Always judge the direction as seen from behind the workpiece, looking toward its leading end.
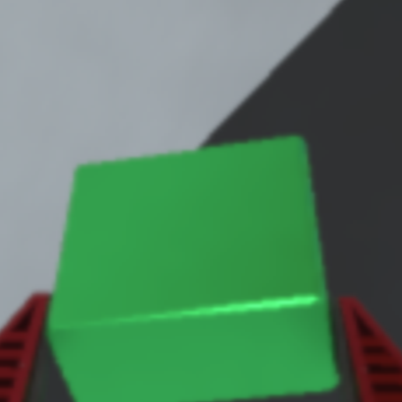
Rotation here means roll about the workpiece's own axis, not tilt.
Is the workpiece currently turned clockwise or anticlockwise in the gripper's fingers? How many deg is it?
11 degrees anticlockwise
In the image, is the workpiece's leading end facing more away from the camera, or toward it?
away
